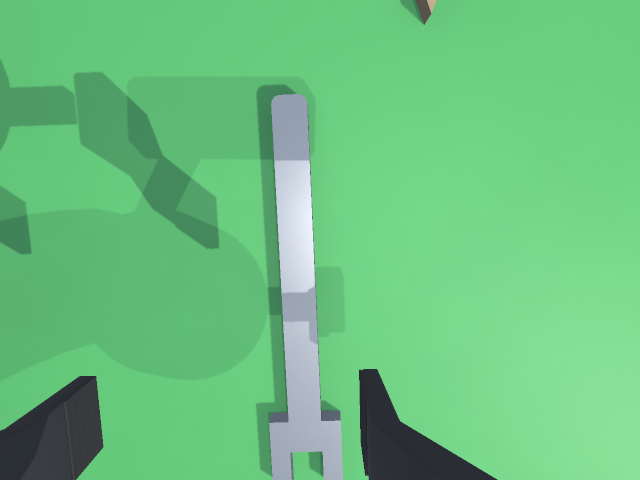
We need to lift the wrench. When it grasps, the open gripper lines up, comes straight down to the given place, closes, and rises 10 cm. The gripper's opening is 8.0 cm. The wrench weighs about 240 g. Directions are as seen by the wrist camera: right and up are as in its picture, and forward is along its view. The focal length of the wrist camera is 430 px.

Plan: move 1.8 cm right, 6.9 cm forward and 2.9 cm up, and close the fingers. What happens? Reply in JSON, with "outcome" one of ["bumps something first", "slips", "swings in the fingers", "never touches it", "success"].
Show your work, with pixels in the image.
Open fingertips: (213, 290) and (384, 286)
Their height above the table: 0.6 cm
Way in: clear.
The fingers overlap it by 0.3 cm from their tips.
Width at the pads: 1.5 cm
Once gripped, the pads press on it head-on.
Weight: about 240 g
Center of mass: (300, 319), 1.5 cm horizontally from the middle of where it's gripped
The pads can hold that.
Answer: {"outcome": "success"}

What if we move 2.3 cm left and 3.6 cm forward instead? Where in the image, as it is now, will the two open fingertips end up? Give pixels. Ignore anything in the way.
(89, 374) and (293, 370)

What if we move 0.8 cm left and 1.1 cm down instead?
(74, 448) and (333, 443)

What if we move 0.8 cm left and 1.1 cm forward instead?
(91, 398) and (331, 393)
